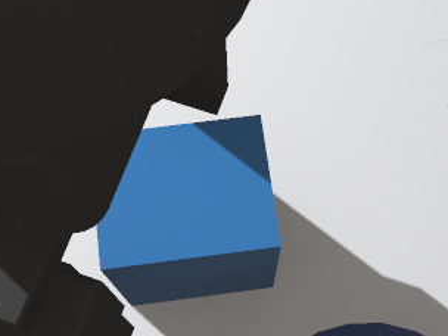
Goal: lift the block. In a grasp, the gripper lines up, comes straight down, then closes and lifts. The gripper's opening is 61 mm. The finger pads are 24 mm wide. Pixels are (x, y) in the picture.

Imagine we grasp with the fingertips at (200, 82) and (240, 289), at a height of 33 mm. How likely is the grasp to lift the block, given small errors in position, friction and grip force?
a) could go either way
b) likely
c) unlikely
b
